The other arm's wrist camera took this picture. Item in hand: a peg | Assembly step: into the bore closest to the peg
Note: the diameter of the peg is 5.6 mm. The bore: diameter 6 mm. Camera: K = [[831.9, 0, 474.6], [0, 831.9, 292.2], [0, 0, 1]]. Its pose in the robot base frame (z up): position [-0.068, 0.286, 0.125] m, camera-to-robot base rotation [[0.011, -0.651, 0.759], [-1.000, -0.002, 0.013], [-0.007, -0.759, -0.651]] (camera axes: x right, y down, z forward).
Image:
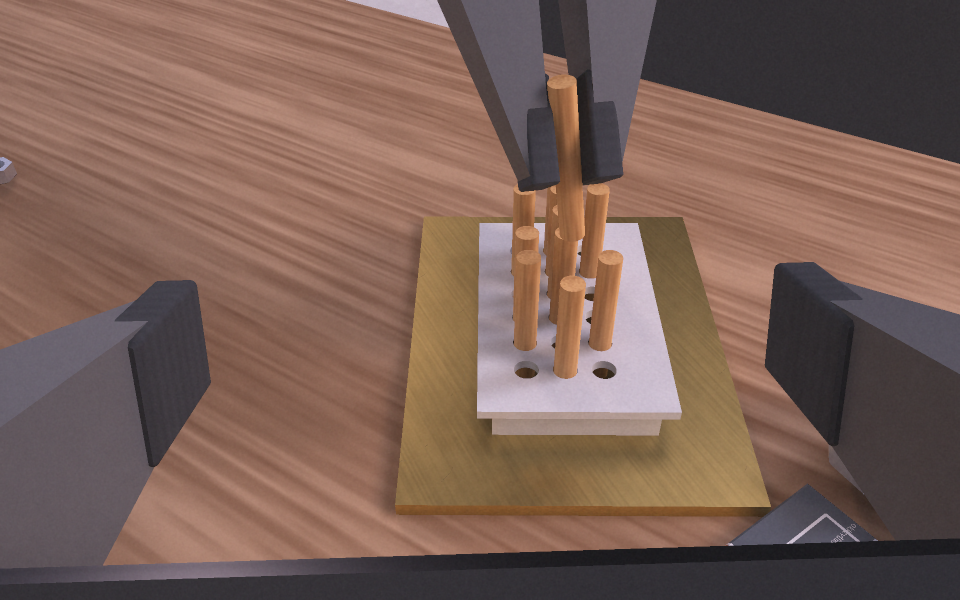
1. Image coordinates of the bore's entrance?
(562, 342)

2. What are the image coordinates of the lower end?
(572, 233)

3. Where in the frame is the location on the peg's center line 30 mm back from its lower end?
(564, 114)

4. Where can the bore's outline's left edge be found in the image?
(550, 341)

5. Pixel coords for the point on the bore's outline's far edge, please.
(563, 334)

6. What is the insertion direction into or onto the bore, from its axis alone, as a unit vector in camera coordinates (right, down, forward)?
[0.01, 0.76, 0.65]

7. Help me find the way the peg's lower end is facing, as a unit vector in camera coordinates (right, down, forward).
[0.13, 0.73, 0.67]

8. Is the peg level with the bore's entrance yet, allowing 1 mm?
no

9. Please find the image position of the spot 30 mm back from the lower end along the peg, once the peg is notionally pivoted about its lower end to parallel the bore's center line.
(582, 111)

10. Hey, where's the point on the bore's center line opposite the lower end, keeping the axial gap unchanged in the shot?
(571, 233)

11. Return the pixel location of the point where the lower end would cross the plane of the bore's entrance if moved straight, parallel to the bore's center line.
(563, 342)

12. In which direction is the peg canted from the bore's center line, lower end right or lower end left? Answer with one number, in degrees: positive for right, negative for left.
7

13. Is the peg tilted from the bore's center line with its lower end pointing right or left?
right

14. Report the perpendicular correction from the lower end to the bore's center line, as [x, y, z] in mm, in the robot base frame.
[0.1, 0.1, 0.0]

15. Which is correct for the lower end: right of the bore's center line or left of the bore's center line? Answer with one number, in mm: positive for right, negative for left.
0.1

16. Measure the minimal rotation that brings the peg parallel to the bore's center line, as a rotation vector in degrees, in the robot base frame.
[7, 2, 0]

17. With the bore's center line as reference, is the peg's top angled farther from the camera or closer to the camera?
closer
